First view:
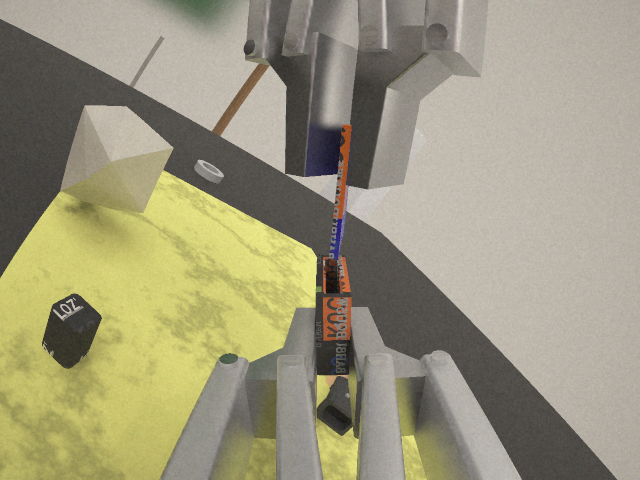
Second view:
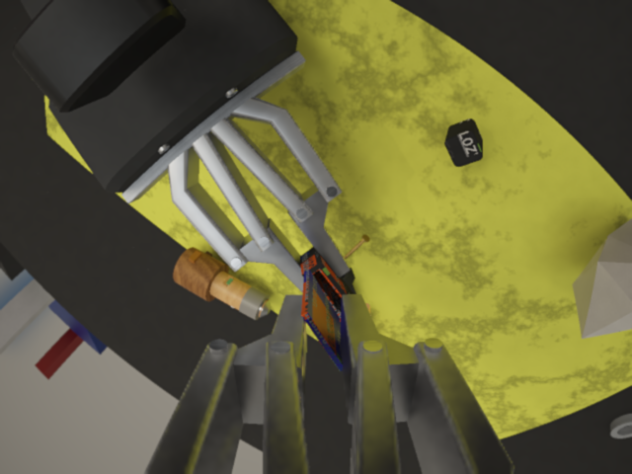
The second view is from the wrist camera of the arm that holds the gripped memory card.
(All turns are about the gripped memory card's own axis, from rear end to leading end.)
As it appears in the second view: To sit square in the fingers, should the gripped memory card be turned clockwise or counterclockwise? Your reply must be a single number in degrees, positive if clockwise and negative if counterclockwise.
29
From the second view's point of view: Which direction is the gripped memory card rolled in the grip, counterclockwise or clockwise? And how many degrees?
29° counterclockwise
